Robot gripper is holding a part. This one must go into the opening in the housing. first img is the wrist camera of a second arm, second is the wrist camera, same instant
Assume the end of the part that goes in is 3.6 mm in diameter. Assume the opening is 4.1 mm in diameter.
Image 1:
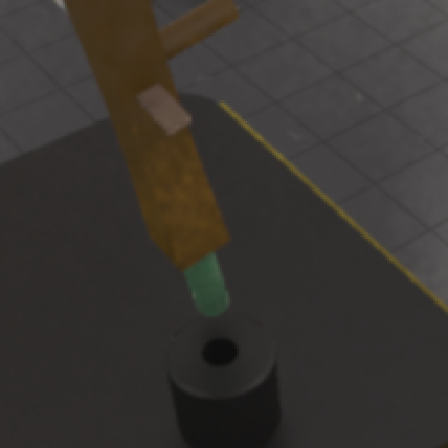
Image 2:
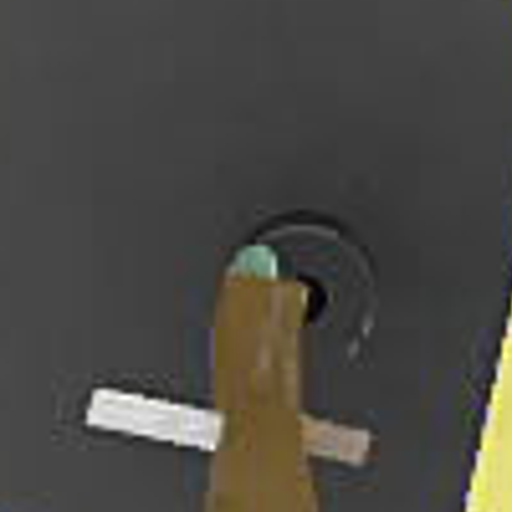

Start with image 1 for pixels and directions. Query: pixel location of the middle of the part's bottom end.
[213, 302]
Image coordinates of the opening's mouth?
[220, 352]
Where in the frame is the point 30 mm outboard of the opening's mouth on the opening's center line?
[188, 134]
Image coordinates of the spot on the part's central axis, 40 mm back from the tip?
[115, 27]
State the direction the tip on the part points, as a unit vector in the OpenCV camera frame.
[0.11, 0.54, 0.84]
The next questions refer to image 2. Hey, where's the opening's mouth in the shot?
[302, 299]
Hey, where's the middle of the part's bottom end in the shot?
[255, 266]
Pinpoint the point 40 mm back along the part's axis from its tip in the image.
[255, 456]
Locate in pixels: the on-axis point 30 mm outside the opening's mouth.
[295, 362]
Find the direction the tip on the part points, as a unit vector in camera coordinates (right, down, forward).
[0.00, -0.19, 0.98]
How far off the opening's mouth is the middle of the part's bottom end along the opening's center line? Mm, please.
3 mm
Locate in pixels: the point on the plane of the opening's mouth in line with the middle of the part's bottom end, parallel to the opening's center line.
[257, 262]
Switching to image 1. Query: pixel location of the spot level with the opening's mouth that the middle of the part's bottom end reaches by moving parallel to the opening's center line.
[215, 319]
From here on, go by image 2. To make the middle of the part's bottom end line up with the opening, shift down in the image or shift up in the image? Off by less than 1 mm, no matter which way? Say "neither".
down
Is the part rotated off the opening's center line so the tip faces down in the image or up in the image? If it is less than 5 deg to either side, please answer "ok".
up
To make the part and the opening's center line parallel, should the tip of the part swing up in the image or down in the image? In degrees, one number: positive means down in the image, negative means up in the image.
10
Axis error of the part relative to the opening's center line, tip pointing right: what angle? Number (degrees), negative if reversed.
-2
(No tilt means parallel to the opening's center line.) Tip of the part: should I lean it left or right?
Right.
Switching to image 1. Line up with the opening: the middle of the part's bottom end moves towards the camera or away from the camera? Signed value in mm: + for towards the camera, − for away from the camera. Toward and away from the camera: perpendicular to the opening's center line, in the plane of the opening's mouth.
5
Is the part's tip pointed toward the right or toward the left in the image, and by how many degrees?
Toward the right, 7°
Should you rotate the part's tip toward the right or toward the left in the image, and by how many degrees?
Toward the left, 7°
